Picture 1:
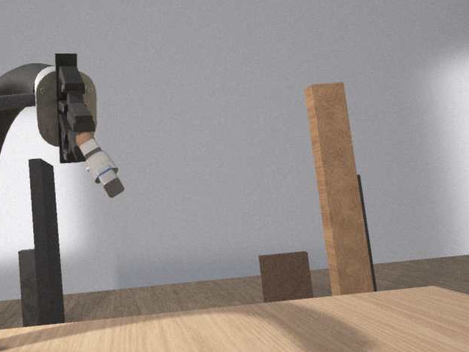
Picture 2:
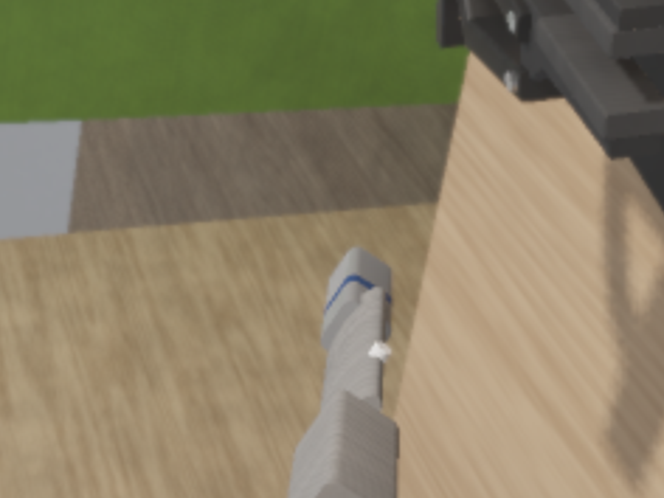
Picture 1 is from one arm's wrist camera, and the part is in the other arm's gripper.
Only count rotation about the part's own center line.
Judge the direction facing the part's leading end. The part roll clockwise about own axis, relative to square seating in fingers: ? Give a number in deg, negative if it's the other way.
-29
